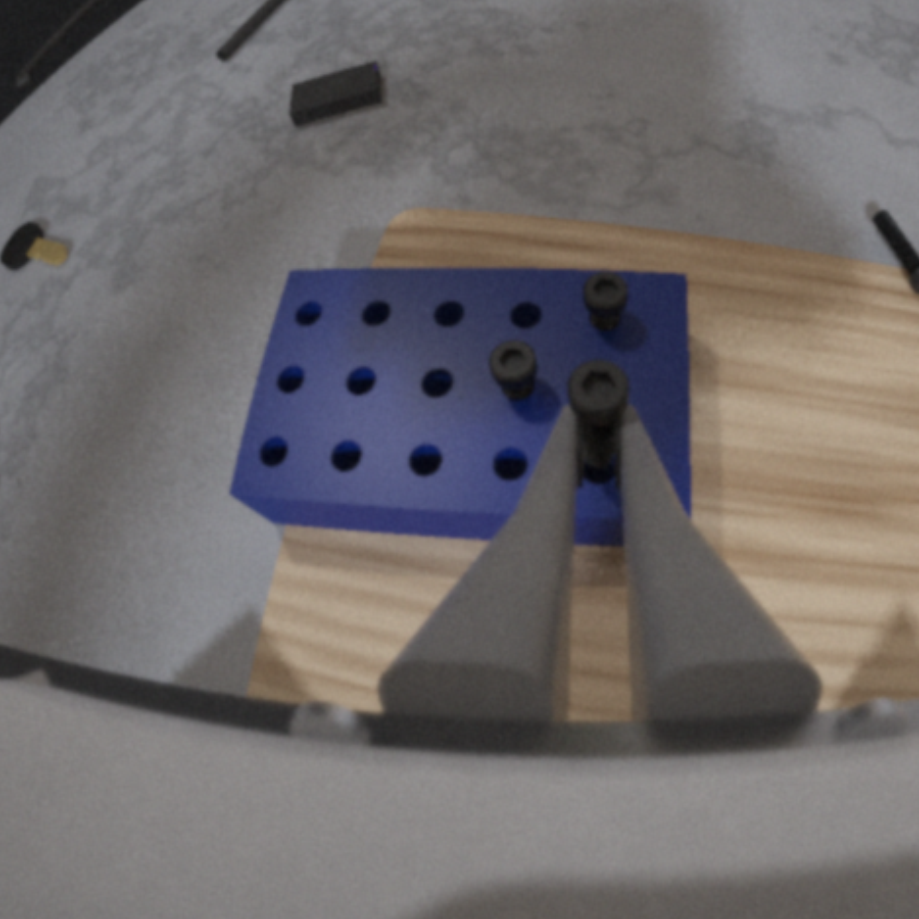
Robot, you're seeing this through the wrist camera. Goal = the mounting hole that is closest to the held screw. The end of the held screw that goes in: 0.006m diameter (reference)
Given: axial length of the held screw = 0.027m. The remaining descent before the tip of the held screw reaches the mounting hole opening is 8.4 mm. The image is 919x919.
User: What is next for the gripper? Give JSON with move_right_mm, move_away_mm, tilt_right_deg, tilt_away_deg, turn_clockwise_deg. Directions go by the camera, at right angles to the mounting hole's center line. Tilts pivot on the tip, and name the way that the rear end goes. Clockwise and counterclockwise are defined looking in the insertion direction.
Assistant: {"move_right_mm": 0.0, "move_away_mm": 0.2, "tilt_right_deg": 0, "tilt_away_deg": 0, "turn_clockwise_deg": 0}
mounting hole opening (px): (598, 467)
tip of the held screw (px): (598, 452)
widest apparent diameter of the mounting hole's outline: 37 px
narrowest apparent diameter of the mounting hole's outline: 34 px
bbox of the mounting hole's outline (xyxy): [580, 450, 616, 484]
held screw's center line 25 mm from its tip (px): (598, 391)
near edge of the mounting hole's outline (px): (598, 485)
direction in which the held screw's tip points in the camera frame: [-0.01, 0.41, 0.91]
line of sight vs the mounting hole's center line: 20°
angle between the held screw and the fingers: 49°
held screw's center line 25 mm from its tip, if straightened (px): (598, 391)
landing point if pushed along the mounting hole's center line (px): (598, 468)
